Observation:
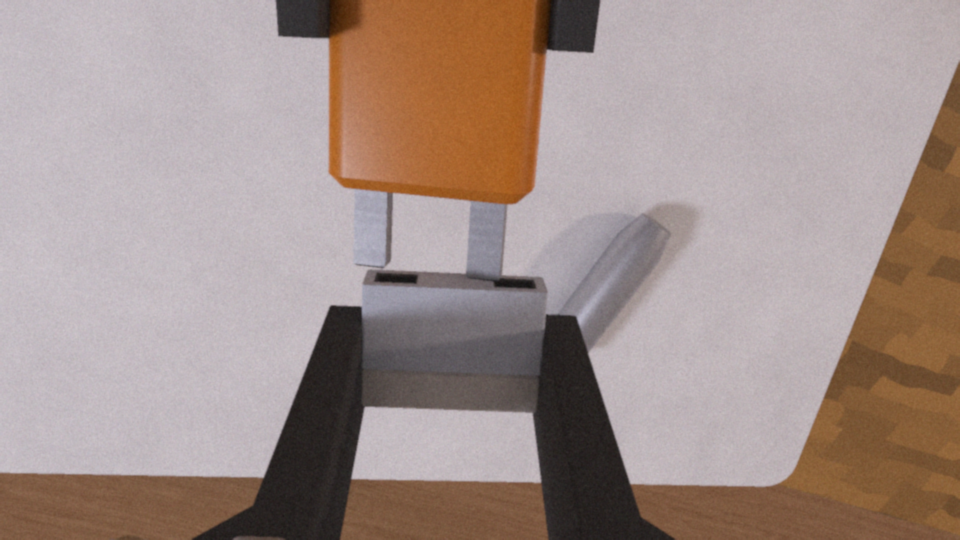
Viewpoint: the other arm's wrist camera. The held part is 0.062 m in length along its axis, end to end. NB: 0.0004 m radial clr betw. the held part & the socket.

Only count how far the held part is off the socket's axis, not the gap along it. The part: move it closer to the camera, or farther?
Closer
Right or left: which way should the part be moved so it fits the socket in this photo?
right
